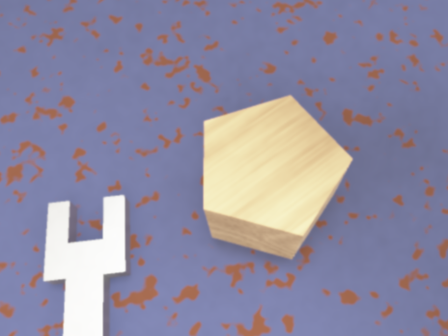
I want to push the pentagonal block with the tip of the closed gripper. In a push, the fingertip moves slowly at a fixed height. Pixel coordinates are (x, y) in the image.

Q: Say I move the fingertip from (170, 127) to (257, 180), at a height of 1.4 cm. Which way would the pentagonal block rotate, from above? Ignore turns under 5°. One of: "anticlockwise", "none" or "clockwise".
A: none
